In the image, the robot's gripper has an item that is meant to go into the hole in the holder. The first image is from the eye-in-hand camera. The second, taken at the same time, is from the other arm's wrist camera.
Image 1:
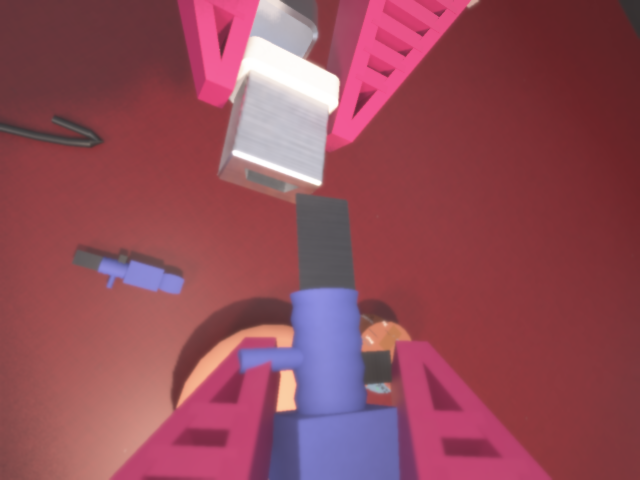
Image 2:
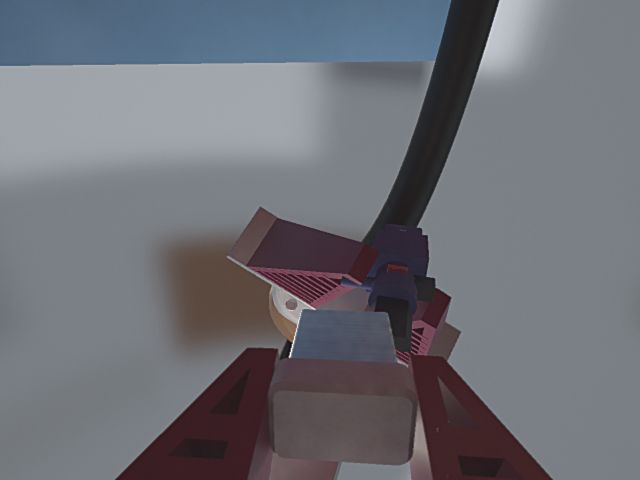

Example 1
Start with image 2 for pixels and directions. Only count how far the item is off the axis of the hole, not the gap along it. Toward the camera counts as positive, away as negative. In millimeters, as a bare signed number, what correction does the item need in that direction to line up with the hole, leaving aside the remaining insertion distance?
4
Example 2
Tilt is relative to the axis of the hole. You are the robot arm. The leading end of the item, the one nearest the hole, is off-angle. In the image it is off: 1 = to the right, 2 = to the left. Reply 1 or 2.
2
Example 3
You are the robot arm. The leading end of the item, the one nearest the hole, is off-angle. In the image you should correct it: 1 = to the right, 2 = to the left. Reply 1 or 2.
1
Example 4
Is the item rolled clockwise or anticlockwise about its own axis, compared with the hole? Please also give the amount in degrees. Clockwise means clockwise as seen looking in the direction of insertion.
anticlockwise, 4°
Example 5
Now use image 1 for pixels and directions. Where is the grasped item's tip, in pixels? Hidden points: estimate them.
(318, 199)
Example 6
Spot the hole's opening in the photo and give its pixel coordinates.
(269, 182)
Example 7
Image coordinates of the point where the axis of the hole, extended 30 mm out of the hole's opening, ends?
(240, 366)
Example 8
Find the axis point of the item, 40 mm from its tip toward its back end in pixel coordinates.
(335, 463)
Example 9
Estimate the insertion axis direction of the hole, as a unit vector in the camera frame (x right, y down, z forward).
[0.08, -0.92, 0.39]
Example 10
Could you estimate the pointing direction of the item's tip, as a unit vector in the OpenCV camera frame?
[-0.06, -0.95, 0.31]
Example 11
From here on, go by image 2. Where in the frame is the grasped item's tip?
(386, 341)
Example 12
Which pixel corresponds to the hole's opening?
(343, 332)
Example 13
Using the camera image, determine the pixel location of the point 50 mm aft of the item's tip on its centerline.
(399, 255)
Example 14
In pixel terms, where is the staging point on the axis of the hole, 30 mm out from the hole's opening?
(345, 272)
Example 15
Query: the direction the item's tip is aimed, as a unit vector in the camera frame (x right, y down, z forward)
[-0.24, 0.29, -0.93]
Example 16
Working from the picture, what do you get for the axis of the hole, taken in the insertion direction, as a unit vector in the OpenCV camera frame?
[-0.07, 0.29, -0.95]
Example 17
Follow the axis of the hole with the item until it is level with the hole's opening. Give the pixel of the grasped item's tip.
(387, 346)
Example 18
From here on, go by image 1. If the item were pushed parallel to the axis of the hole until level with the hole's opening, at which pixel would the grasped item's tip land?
(319, 190)
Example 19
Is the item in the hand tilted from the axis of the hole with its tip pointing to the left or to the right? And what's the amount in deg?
left, 9°
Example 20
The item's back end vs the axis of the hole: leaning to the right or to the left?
right
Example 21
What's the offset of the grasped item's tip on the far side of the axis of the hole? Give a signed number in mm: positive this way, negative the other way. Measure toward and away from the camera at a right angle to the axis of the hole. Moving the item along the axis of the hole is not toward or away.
0
